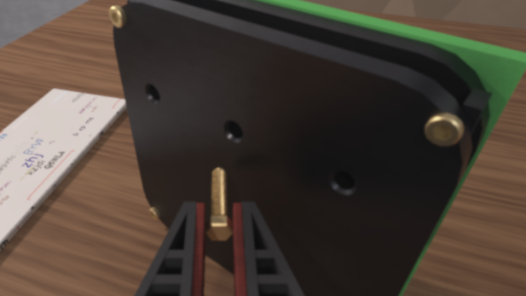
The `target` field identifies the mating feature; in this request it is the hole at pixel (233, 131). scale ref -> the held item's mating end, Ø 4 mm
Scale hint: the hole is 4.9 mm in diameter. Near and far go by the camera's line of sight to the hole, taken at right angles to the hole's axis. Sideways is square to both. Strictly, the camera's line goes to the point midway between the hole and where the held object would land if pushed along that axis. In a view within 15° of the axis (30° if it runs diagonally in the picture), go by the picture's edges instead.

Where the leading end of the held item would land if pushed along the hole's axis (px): (226, 167)
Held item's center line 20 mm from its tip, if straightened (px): (167, 214)

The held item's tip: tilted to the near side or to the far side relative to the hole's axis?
Far side

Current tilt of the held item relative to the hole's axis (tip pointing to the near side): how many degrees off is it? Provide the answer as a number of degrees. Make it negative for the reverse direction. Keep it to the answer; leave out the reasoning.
-27
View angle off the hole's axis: 50 deg
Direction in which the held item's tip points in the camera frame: [0.00, -0.67, 0.74]

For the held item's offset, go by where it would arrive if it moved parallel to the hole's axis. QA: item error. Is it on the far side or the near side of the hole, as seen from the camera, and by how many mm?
Far side, 11.9 mm
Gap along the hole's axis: 3.3 mm

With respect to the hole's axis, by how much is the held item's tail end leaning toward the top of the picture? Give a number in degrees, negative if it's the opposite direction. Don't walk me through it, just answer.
-31

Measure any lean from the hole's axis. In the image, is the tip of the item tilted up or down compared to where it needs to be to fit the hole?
up
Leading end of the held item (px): (219, 173)
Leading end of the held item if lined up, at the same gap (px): (225, 137)
